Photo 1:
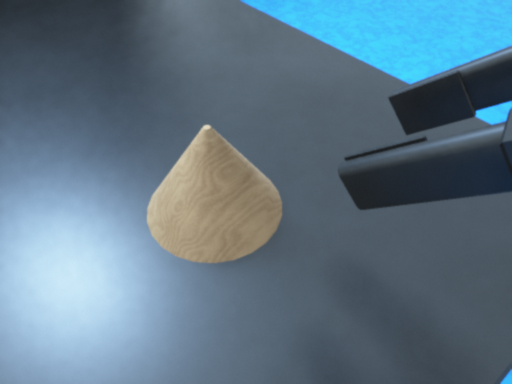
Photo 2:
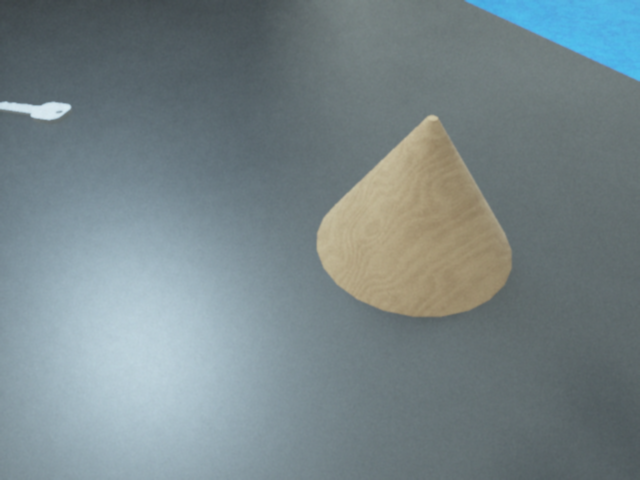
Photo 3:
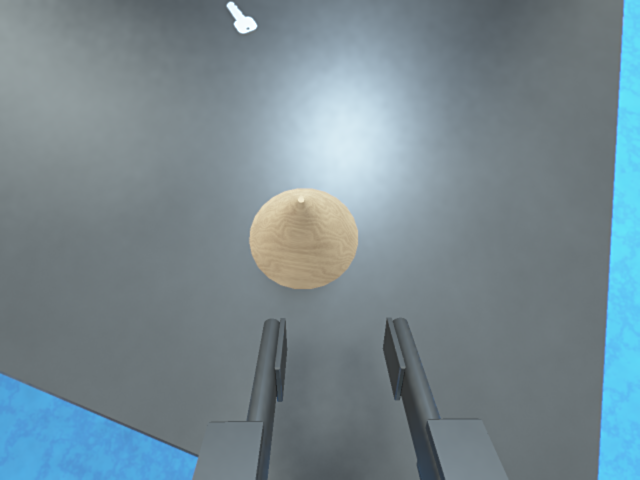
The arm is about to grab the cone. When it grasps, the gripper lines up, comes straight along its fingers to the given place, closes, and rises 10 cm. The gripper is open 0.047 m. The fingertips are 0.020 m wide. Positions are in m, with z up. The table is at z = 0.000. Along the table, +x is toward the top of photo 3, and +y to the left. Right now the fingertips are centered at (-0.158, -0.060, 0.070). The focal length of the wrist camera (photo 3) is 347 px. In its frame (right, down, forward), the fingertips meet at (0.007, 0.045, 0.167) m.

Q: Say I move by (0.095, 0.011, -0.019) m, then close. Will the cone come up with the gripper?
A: No

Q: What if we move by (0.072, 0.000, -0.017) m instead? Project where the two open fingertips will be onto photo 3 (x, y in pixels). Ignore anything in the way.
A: (292, 212) and (371, 211)
